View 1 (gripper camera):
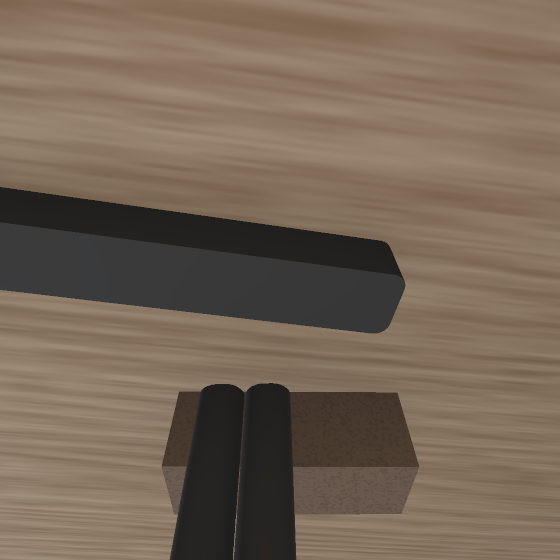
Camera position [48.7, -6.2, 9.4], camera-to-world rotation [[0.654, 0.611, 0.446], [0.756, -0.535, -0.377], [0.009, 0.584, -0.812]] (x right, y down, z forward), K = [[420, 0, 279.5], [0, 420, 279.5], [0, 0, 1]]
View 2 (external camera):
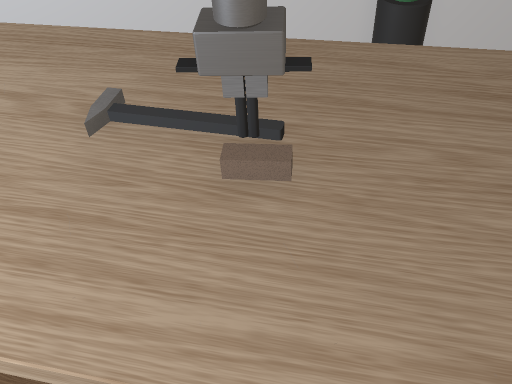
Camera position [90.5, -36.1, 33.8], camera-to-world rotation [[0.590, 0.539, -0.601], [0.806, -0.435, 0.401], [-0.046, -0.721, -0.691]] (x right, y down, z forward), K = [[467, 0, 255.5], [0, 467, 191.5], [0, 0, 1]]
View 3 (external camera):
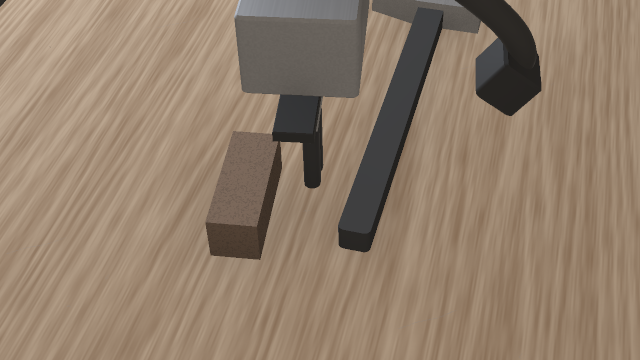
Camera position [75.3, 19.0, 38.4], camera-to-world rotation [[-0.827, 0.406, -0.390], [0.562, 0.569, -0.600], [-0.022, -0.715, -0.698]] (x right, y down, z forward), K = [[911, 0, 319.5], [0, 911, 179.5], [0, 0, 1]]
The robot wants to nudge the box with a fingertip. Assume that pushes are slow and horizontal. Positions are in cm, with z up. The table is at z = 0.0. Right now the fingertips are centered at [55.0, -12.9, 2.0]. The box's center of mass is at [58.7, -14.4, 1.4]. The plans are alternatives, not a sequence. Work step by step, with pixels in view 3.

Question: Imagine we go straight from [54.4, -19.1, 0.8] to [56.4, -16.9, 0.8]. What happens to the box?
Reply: Center of mass: [246, 193]
Path: [266, 129] to [258, 160]
The line of the push goes through the center of mass.
That leaves almost no lever to turn it.
Answer: It slides along with almost no turn.

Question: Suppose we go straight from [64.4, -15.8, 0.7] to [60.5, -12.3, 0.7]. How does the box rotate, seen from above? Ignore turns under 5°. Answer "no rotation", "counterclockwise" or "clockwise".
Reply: Center of mass: [246, 193]
Path: [147, 228] to [237, 236]
Looking along the push, its line passes 2.8 cm right of the center of mass.
Pushing on the right turns it counterclockwise.
Answer: counterclockwise

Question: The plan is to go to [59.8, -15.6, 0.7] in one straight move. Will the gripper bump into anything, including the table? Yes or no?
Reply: Path of the gripper's tip: [313, 175] to [219, 198]
Height above the table: 2.0 cm to 0.7 cm
After 2.1 cm, a finger hits the box at [272, 158].
Answer: Yes

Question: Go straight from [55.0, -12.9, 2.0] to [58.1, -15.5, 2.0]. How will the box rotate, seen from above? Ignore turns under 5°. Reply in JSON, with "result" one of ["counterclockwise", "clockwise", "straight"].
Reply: Center of mass: [246, 193]
Path: [313, 175] to [244, 171]
Looking along the push, its line passes 1.2 cm right of the center of mass.
Pushing on the right turns it counterclockwise.
Answer: {"result": "counterclockwise"}

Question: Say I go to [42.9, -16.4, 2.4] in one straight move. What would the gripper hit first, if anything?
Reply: Path of the gripper's tip: [313, 175] to [437, 64]
Height above the table: 2.0 cm to 2.4 cm
Nothing is in the way.
Answer: Nothing

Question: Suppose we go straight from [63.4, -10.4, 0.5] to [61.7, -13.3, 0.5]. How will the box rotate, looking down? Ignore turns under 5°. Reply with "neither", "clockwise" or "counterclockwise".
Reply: Center of mass: [246, 193]
Path: [209, 284] to [210, 236]
Looking along the push, its line passes 2.1 cm left of the center of mass.
Pushing on the left turns it clockwise.
Answer: clockwise
